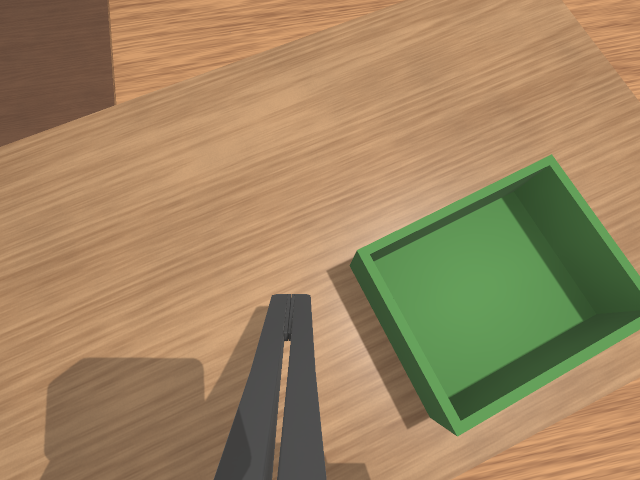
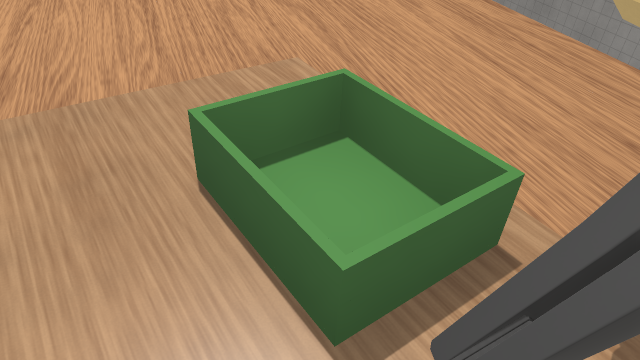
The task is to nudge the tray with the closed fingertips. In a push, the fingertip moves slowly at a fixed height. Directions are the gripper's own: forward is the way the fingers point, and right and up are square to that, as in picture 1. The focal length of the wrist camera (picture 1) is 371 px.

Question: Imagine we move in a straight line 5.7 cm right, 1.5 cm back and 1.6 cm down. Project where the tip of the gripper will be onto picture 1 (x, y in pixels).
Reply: [428, 351]

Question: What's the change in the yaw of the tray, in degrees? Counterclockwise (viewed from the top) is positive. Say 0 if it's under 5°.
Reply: 14
